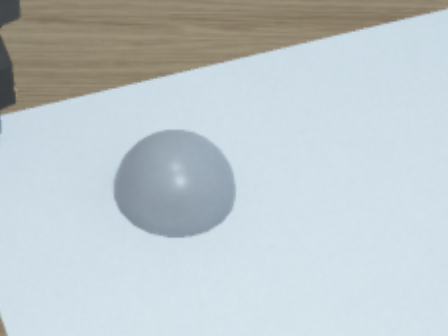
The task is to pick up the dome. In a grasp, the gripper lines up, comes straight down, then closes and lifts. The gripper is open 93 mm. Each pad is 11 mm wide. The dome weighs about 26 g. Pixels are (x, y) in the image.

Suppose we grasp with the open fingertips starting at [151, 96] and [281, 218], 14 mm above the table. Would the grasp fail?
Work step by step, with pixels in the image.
Way in: clear.
The fingers overlap it by 10 mm from their tips.
They meet a corner or a slope.
That's too steep for friction to hold.
Answer: Yes
